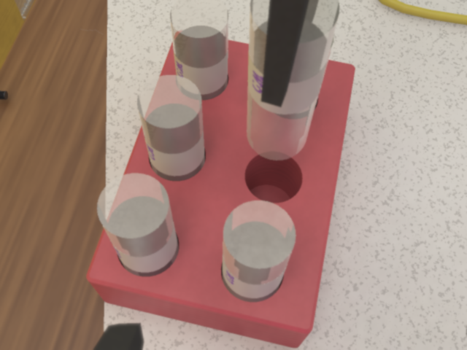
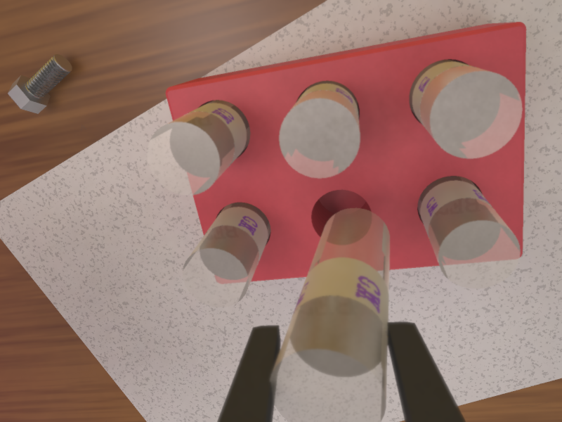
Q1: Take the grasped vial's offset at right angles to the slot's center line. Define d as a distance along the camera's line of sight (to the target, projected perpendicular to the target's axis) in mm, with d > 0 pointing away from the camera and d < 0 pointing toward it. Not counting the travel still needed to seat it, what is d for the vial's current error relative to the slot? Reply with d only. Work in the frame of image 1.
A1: 6.3
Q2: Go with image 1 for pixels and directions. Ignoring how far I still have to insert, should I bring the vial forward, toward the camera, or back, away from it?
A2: I should bring it forward.
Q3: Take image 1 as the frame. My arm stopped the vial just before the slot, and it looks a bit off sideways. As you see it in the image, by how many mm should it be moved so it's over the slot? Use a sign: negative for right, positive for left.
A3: -2.1 mm
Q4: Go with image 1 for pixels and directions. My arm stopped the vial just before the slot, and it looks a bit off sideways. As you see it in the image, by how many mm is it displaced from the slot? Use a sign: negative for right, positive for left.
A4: +2.1 mm
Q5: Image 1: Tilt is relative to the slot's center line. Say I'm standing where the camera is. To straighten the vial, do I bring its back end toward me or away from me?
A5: Away
